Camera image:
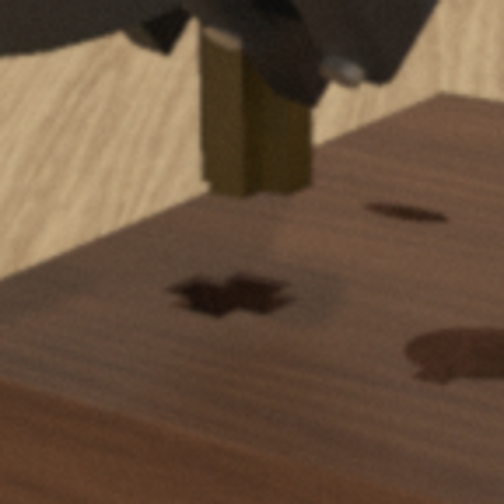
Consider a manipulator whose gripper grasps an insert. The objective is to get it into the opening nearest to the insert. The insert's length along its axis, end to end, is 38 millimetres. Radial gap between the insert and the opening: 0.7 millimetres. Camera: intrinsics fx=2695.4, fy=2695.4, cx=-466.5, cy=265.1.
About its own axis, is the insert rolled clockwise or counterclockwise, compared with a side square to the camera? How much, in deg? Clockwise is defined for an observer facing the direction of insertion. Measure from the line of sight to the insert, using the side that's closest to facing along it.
35 deg clockwise
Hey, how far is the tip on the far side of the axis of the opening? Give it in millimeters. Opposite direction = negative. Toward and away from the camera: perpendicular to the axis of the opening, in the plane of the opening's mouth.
+5.3
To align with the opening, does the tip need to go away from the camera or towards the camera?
towards
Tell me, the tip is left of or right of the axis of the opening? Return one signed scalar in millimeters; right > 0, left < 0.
+3.1
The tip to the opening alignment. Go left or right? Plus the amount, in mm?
3.1 mm left
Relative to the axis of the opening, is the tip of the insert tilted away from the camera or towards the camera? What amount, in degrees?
1 deg towards
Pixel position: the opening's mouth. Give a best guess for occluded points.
(230, 294)
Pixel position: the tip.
(256, 183)
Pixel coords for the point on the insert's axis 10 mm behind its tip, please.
(255, 103)
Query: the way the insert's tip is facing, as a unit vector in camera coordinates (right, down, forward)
[0.09, 0.95, 0.30]
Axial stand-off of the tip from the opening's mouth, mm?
12.2 mm
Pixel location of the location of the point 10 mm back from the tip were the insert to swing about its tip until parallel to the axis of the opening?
(256, 103)
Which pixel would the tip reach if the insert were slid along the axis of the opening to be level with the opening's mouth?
(257, 279)
